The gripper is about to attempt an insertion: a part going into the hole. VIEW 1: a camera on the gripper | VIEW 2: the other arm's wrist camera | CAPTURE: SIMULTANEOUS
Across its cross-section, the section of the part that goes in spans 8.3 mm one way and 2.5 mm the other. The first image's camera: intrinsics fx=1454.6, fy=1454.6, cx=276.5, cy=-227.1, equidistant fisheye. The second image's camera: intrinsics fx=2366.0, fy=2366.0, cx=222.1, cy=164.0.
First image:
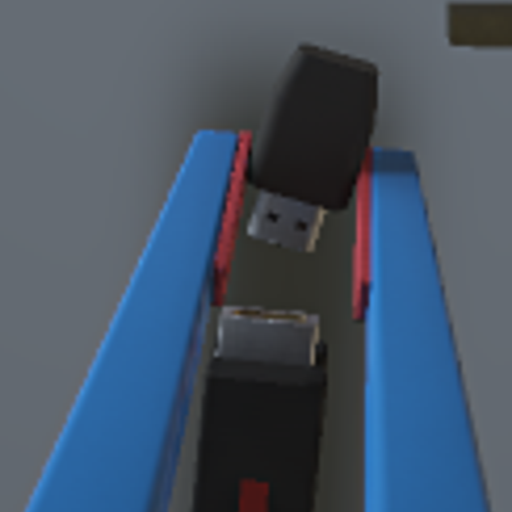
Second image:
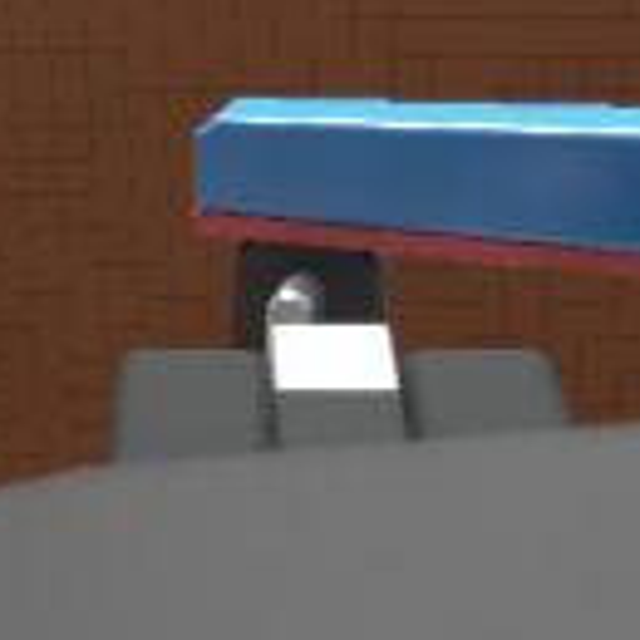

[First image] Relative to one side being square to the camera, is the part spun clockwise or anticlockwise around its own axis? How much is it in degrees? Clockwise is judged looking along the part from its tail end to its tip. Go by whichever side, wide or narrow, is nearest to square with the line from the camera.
Unclear from this view: probably between 17° clockwise and 12° anticlockwise. A closer look or another angle would help.
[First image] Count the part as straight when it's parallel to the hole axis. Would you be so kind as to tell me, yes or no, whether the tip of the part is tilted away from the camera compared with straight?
Yes
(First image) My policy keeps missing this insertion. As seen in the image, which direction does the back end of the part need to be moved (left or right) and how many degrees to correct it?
Left, 12 degrees
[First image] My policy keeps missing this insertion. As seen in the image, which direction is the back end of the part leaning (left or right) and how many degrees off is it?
Right, 12 degrees
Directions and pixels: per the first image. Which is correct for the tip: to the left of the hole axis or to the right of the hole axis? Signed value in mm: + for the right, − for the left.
+0.2
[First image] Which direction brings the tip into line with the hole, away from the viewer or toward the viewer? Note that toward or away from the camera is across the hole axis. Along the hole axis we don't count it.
toward
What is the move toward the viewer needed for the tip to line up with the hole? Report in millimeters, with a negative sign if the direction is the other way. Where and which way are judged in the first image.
+1.8
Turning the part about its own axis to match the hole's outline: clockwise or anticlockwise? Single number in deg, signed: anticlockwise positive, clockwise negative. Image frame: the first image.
-2
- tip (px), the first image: (279, 242)
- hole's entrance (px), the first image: (269, 315)
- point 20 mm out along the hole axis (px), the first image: (285, 157)
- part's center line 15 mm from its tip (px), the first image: (315, 131)
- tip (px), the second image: (287, 368)
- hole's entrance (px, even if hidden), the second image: (328, 434)
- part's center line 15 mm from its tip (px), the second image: (315, 322)
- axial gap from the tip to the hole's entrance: 9.1 mm
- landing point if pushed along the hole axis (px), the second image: (292, 438)
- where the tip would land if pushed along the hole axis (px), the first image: (272, 312)
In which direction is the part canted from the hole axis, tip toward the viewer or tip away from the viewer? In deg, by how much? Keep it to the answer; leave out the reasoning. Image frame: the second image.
13° toward
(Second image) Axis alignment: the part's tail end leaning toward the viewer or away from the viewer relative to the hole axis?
away
